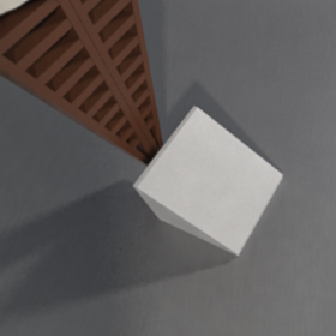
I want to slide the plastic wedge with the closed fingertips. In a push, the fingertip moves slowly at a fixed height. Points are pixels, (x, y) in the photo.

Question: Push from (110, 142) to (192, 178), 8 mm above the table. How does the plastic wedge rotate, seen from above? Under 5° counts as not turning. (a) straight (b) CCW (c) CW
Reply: a
